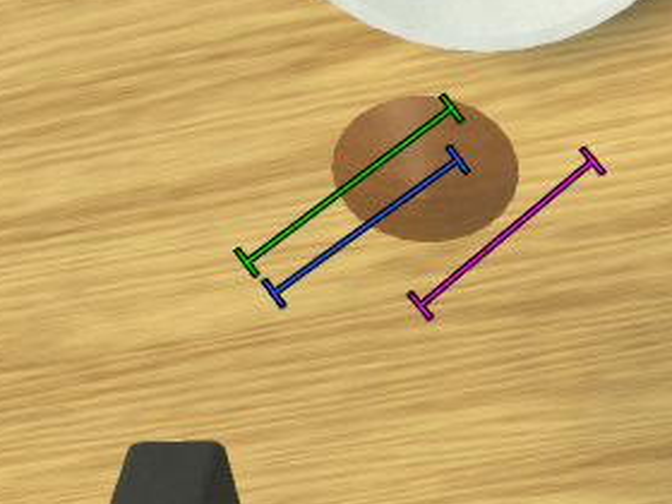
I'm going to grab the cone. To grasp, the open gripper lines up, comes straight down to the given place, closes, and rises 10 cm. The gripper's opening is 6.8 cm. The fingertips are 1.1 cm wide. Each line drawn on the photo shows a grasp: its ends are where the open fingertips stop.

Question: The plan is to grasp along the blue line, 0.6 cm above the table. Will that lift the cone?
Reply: No.
